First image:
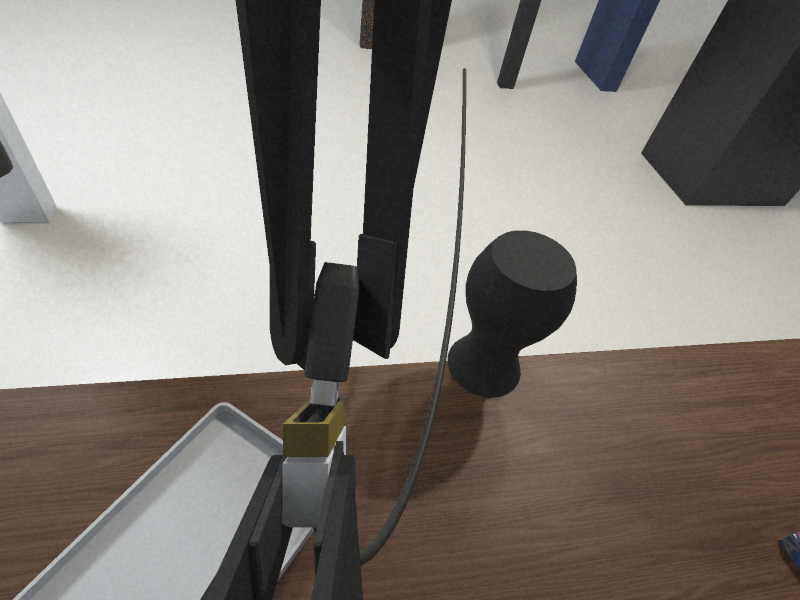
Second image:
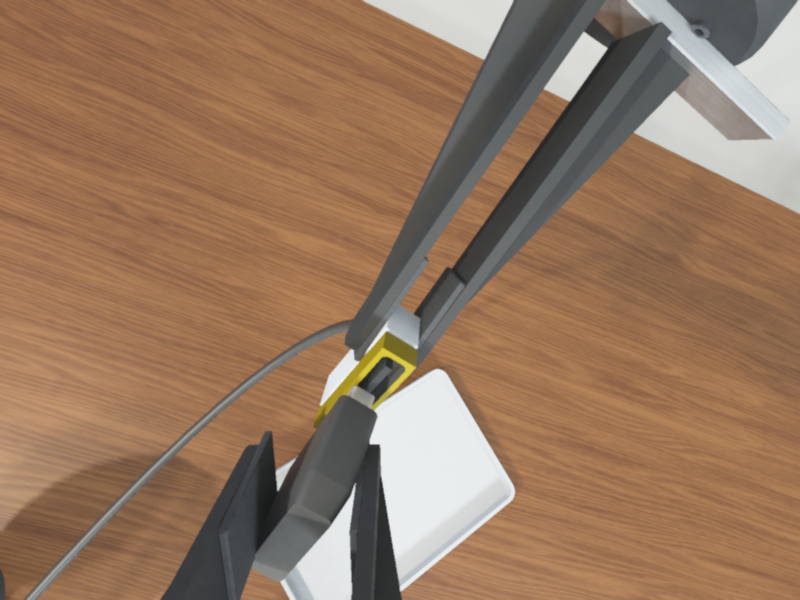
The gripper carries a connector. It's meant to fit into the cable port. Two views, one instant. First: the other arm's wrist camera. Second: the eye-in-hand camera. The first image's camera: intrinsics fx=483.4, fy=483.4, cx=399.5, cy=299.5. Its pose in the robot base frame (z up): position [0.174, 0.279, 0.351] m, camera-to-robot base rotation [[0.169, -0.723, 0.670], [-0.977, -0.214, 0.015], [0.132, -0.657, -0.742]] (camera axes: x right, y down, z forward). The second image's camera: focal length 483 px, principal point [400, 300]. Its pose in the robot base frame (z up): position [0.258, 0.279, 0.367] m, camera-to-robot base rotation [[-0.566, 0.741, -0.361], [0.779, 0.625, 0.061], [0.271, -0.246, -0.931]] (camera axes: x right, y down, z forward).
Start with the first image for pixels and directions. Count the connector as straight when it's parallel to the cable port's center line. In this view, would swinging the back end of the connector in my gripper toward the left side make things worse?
No
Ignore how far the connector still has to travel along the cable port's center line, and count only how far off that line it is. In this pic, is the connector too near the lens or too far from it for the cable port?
Too far
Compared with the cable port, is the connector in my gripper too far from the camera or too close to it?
It's too far from the camera.
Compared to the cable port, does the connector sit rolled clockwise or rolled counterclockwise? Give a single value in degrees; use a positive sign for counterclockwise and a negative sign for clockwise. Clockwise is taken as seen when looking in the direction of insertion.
5
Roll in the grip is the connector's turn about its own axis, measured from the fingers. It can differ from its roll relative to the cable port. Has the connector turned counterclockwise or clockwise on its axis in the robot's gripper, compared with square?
clockwise
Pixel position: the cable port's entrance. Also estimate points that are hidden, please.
[319, 408]
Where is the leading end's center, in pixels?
[326, 395]
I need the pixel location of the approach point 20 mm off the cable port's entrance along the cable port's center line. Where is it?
[319, 333]
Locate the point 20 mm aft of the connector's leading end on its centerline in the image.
[335, 327]
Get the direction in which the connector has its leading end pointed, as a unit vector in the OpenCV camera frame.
[-0.12, 0.99, -0.06]
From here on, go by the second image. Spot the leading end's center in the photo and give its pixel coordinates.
[338, 426]
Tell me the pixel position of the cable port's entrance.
[361, 399]
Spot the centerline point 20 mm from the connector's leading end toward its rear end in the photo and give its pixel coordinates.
[314, 482]
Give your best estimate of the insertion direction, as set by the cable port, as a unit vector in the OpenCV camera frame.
[0.09, -0.53, 0.84]
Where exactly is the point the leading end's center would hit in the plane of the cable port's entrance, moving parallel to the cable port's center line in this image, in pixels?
[339, 422]
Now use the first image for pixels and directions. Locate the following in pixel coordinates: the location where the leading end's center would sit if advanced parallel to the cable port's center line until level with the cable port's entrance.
[326, 401]
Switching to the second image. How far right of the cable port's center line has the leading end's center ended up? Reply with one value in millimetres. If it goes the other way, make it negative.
-4.5
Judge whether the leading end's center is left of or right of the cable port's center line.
left
